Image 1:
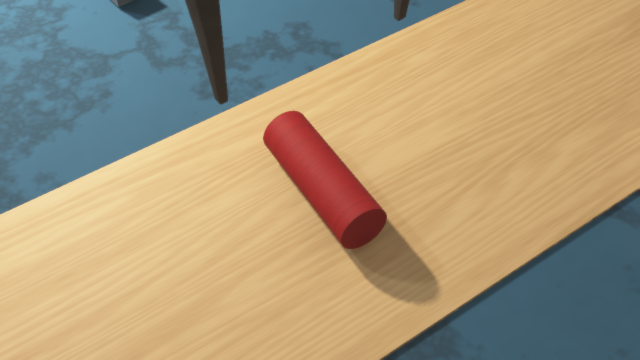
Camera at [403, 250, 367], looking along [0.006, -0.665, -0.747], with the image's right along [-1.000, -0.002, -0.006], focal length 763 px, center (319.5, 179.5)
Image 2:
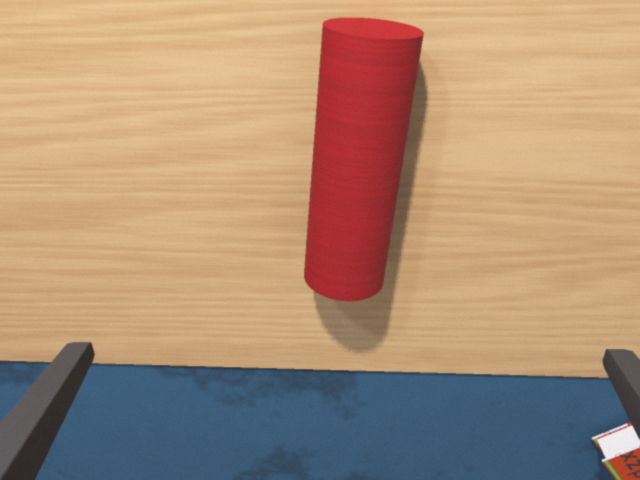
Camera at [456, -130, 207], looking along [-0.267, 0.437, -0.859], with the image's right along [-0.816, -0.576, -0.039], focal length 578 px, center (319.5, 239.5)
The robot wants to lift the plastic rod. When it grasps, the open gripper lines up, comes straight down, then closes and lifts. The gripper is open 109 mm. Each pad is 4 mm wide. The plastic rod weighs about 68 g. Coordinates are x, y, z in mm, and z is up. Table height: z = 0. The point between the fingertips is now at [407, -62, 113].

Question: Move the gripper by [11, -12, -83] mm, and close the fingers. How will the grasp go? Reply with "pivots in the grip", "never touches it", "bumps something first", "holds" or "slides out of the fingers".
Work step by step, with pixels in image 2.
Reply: Open fingertips: [171, 139] and [508, 139]
Their height above the table: 29 mm
Way in: clear.
The fingers overlap it by 2 mm from their tips.
They meet a corner or a slope.
That's too steep for friction to hold.
Answer: slides out of the fingers

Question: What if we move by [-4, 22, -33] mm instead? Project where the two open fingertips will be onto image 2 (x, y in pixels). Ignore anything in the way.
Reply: [119, 326] and [506, 331]

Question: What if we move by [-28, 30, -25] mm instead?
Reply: [172, 397] and [554, 404]
